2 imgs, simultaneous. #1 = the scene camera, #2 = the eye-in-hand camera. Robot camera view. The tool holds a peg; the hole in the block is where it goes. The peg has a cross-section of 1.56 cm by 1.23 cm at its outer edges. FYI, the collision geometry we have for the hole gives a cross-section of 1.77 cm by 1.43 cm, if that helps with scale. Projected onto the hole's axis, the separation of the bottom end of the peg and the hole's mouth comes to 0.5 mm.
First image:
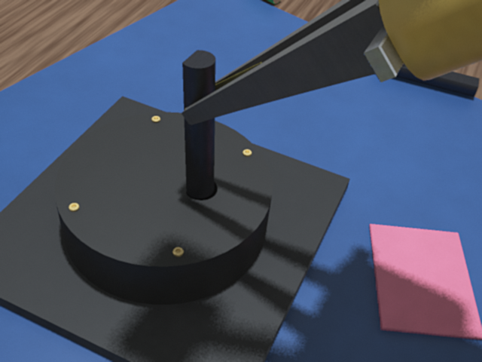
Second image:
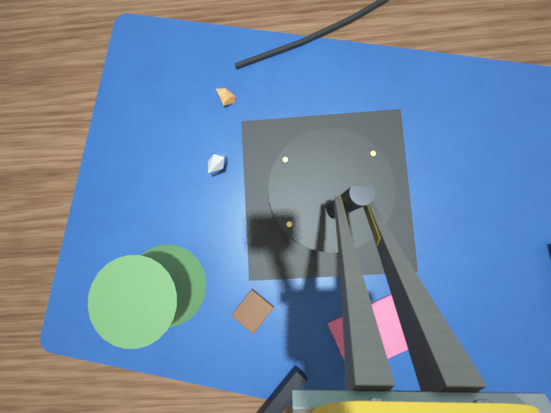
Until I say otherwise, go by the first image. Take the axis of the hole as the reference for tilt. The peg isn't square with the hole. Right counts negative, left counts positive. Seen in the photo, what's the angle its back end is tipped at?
1.9°
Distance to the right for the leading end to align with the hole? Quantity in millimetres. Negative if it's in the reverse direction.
+0.8
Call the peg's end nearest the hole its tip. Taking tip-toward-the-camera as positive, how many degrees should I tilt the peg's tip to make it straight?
-2.6 degrees
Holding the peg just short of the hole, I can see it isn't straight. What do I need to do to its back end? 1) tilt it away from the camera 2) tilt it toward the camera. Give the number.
2
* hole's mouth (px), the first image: (201, 188)
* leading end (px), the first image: (199, 188)
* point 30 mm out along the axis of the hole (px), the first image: (202, 146)
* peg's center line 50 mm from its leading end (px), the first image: (198, 112)
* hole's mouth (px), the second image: (336, 209)
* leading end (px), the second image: (335, 209)
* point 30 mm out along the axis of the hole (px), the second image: (343, 207)
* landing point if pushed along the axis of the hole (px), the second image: (335, 209)
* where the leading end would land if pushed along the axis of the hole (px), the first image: (199, 188)
